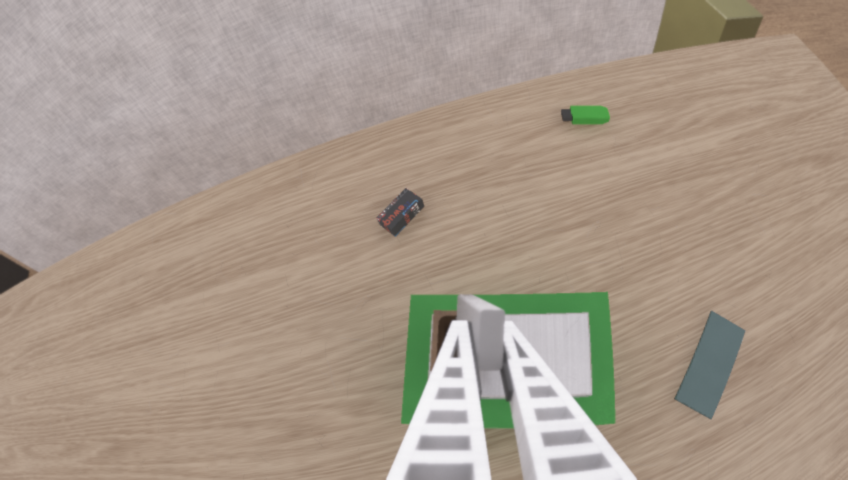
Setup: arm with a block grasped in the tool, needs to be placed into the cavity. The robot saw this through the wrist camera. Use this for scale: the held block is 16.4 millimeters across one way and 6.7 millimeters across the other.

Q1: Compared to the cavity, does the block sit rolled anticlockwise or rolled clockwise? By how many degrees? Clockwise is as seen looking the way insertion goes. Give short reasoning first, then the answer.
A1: Across its tip, its midline runs from [464, 335] to [466, 294]
Matched to the cavity, that would run from [464, 335] to [466, 294]
So it's rolled about 0°
Answer: 0 deg
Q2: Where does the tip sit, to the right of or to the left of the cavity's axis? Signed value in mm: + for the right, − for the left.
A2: 8.9
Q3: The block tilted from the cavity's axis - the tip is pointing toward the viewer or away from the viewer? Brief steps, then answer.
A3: Tip at [465, 314]
50 mm back along its center line: [487, 336]
If it were straight, that would be at [451, 266]
The difference has a component of 73.2 px toward the viewer
At about 3.39 px/mm, that's 73.2 / 3.39 = 21.6 mm
Its top leans asin(21.6 / 50) = 26° that way, so its tip points away from the viewer
Answer: Away
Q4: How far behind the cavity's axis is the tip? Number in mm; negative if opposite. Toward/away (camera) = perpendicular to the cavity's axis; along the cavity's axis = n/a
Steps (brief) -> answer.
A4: Tip at [465, 314], cavity at [451, 340]
Gap along the axis ≈ 3.7 mm
Pushed straight in, it lands at [465, 317]
Its miss has a component of 16.1 px away from the viewer
Scale that way ≈ 2.39 px/mm
Offset = 16.1 / 2.39 = 6.7 mm
Answer: 6.7
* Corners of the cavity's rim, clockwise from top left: [438, 315], [465, 315], [463, 366], [435, 365]
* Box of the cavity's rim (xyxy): [435, 315, 465, 366]
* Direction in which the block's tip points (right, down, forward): [-0.04, 0.07, 1.00]
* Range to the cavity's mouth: 16.6 cm
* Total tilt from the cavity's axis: 26 deg
